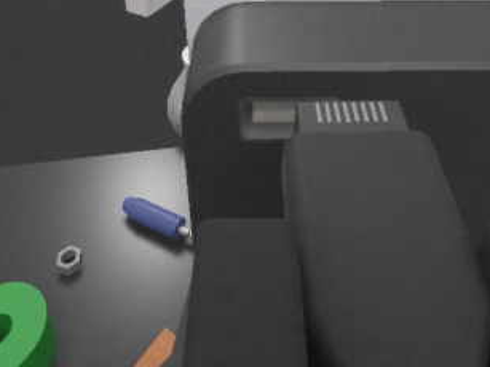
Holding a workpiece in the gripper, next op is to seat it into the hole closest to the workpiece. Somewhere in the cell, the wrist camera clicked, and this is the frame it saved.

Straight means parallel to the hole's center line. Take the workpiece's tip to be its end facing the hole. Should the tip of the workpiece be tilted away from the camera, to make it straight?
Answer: Yes
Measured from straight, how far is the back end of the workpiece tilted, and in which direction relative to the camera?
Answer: 8°, away from the camera
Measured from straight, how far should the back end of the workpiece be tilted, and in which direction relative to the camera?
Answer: 8°, toward the camera
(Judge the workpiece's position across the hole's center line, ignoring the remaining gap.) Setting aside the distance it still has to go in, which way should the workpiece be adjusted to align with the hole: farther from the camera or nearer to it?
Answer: Farther
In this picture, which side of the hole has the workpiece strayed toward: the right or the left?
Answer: It has strayed toward the right.
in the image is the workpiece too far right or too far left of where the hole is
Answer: too far right
